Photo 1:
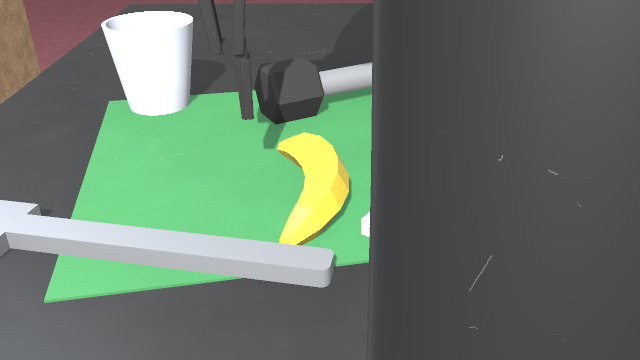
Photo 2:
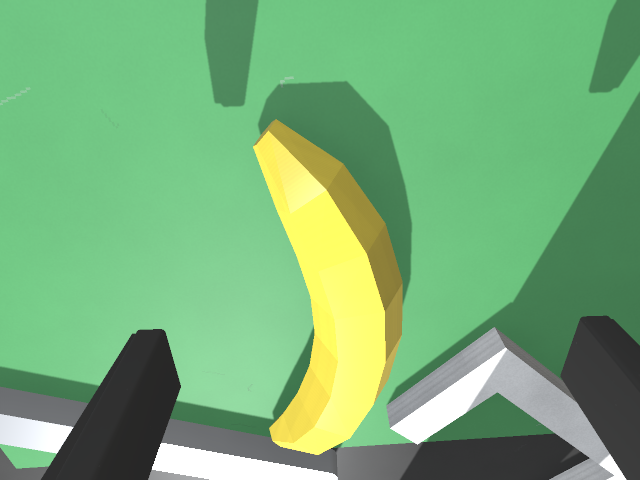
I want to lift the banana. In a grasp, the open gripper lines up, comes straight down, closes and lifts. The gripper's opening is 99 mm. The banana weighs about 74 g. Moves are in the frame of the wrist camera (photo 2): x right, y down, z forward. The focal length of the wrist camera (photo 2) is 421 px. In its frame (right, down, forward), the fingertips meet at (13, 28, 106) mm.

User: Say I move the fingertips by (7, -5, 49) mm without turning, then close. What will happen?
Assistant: It's held firmly, and lifts cleanly.
